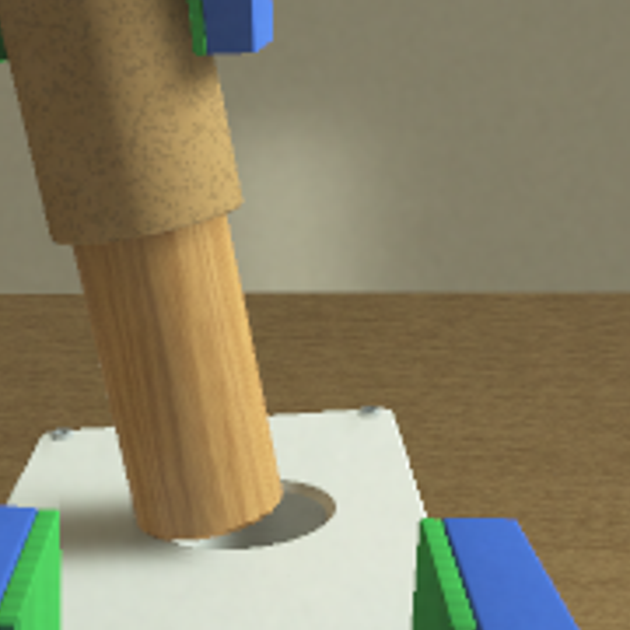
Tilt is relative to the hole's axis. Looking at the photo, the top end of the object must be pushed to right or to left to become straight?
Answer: right
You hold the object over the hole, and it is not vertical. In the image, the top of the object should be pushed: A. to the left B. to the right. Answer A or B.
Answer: B
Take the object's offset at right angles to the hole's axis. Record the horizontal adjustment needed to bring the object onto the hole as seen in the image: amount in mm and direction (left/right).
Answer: 6.4 mm right
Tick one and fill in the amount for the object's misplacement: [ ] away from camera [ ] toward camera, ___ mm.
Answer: Toward camera, 4.9 mm
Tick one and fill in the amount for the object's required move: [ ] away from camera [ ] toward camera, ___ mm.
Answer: Away from camera, 4.9 mm
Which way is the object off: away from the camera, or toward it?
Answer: toward
